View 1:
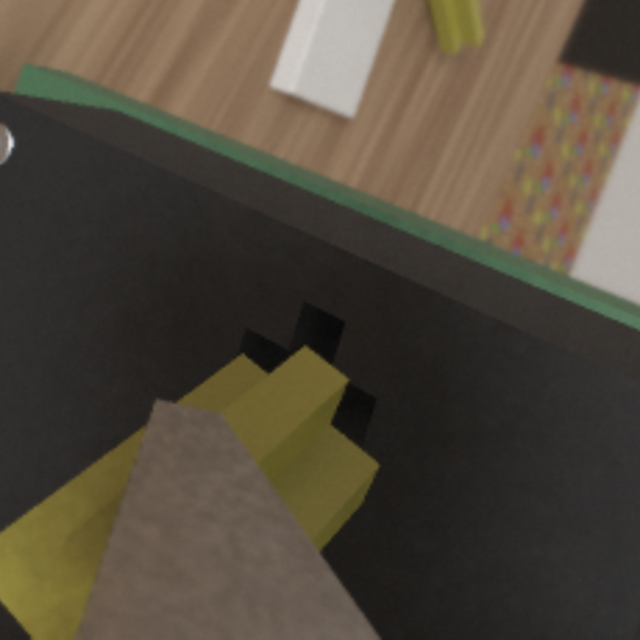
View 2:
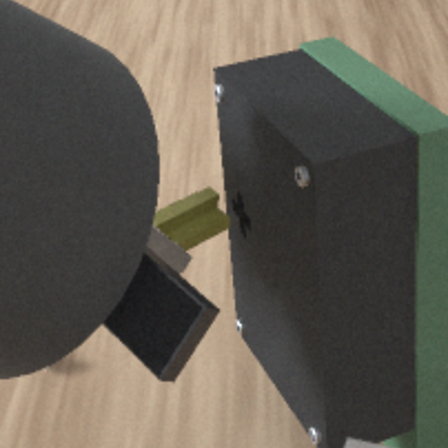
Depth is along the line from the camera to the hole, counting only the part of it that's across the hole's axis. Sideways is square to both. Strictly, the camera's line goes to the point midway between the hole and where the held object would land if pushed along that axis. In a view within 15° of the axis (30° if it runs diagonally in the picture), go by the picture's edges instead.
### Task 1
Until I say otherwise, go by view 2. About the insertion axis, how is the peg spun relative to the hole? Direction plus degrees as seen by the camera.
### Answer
CW 12°
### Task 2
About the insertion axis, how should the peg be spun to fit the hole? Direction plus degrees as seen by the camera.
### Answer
CCW 12°
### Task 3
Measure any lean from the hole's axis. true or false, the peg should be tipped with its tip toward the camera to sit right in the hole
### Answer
true
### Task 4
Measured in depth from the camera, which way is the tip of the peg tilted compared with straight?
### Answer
Away from the camera
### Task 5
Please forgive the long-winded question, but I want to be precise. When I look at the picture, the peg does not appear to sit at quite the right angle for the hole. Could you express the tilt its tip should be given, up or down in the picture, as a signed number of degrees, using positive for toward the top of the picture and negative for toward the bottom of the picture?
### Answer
-10°
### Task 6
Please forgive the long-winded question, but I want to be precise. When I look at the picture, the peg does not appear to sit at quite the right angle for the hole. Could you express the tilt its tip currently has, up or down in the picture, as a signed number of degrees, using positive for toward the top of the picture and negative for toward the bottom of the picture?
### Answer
+10°
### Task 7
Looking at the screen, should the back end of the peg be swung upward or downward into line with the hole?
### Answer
upward
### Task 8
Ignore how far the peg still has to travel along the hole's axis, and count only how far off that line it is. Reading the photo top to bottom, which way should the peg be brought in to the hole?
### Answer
Toward the bottom
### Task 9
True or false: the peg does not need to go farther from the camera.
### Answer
False
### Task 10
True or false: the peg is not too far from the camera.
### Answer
True
